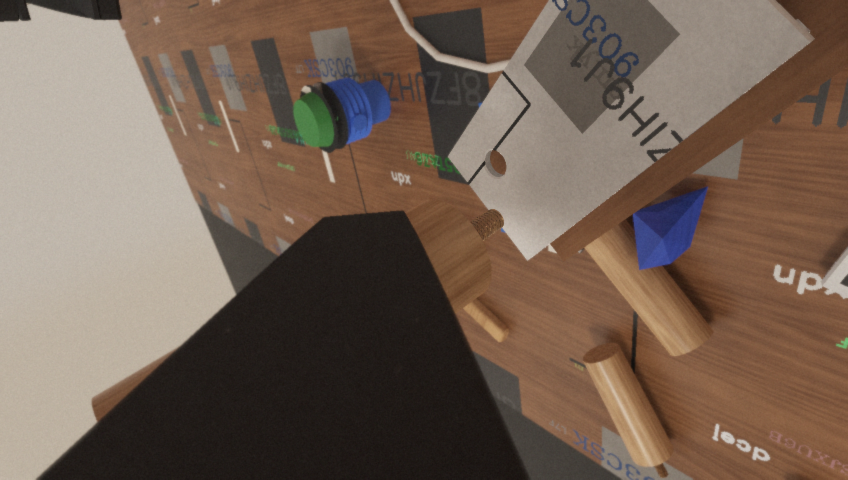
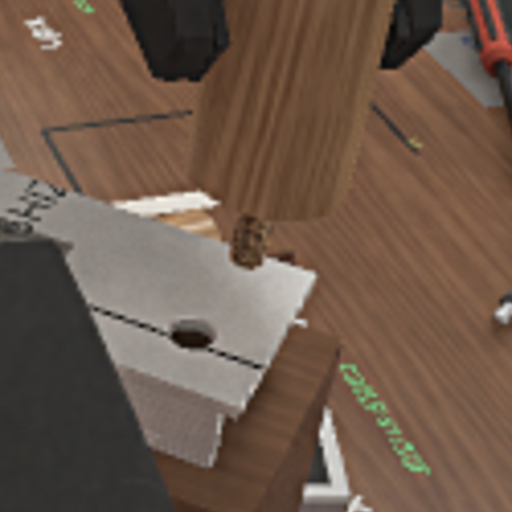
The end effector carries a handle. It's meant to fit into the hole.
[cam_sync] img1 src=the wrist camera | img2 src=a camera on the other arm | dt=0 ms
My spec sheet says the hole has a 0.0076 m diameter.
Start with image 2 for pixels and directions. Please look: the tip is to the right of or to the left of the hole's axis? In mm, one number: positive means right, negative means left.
6.7
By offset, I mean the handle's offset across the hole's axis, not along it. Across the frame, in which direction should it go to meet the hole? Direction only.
left
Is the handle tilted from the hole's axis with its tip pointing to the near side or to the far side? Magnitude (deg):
near side, 2°
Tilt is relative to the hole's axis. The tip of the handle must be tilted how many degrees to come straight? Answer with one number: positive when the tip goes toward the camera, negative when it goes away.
-2°
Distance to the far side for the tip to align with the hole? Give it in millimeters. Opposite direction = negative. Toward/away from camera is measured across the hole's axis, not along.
-11.0
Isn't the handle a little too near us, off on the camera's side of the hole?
No
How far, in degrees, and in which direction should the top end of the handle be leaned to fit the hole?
3° to the left
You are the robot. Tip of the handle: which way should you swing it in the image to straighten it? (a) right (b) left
a
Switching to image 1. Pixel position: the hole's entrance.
[494, 164]
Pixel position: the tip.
[496, 218]
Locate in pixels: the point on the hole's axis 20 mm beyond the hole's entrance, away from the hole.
[440, 190]
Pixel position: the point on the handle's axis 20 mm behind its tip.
[441, 254]
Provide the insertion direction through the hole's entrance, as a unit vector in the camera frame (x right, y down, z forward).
[0.74, -0.41, 0.53]
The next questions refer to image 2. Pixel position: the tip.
[246, 259]
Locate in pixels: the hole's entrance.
[192, 332]
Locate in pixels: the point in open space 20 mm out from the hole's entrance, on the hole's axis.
[207, 232]
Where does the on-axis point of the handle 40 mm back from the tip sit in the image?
[295, 44]
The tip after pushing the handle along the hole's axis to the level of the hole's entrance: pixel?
[239, 297]
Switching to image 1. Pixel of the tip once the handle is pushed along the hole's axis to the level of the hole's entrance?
[515, 206]
